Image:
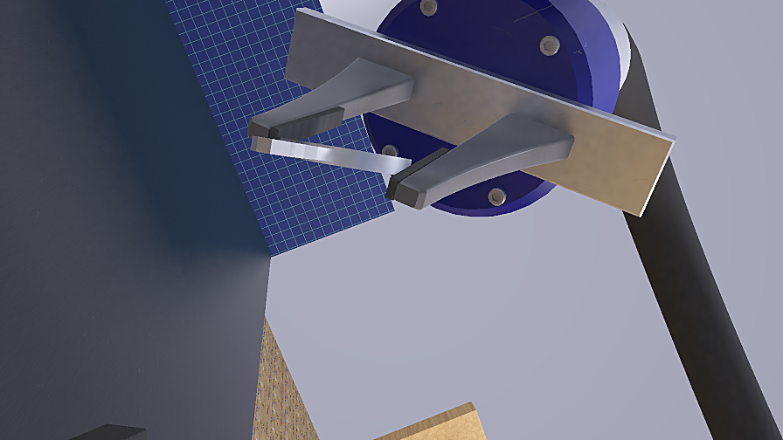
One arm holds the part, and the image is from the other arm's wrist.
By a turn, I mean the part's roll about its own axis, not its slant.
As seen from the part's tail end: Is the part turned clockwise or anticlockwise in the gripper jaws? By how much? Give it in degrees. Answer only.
11.9° clockwise
